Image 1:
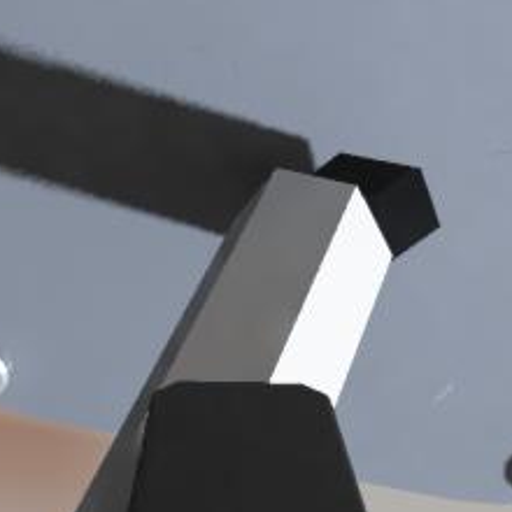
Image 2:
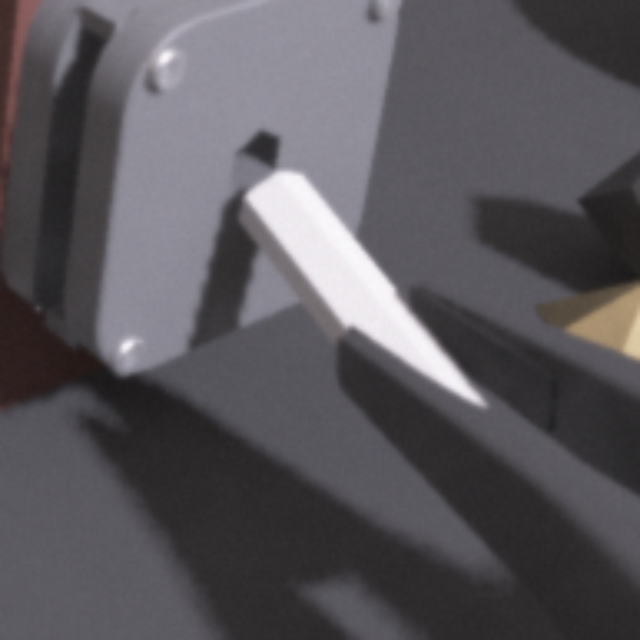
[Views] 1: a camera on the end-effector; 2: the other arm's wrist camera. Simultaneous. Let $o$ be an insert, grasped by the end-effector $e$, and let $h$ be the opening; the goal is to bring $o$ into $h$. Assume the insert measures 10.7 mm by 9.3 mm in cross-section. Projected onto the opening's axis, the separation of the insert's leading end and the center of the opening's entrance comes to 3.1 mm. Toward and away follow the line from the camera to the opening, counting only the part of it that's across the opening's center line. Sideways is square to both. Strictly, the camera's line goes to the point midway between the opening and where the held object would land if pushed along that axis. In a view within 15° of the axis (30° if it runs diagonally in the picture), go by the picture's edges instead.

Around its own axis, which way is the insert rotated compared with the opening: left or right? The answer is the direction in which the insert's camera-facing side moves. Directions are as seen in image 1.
Left
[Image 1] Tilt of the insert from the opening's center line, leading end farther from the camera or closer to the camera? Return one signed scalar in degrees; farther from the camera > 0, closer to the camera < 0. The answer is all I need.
12
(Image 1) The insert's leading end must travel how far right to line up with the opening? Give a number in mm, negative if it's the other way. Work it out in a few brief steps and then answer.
Leading end at (313, 232), opening at (362, 211)
Gap along the axis ≈ 3.1 mm
Pushed straight in, it lands at (312, 200)
Its miss has a component of 48.8 px left
Scale that way ≈ 14.79 px/mm
Offset = 48.8 / 14.79 = 3.3 mm
Final answer: 3.3
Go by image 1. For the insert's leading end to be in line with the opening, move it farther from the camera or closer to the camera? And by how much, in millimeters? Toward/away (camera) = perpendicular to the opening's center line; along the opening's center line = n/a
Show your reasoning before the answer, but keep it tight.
Image 1: leading end at (313, 232), opening at (362, 211)
Image 2: leading end at (267, 194), opening at (255, 162)
Let g be the gap along the axis, d the offset away from image 1's camera, and s the offset to the right in image 1
s ≈ -3.3 mm
In image 1 it looks 1.3 mm out along the axis: 0.69 g + 0.72 d + 0.01 s = 1.3
In image 2 it looks 2.9 mm across the axis (down is positive): -0.79 d - 0.61 s = 2.9
Solving: g = 3.1 mm, d = -1.1 mm
Final answer: Farther, 1.1 mm
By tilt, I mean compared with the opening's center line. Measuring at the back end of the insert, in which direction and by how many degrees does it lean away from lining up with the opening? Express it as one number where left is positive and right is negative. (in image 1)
+15°
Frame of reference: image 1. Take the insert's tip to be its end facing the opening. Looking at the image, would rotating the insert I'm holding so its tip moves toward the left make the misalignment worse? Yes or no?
No
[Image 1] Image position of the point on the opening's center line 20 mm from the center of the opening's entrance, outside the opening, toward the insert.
(380, 456)
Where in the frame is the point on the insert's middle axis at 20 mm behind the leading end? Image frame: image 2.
(355, 306)
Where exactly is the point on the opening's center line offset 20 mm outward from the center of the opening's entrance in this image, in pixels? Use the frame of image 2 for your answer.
(367, 231)
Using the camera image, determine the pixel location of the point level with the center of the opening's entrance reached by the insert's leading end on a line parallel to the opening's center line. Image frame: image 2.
(251, 184)
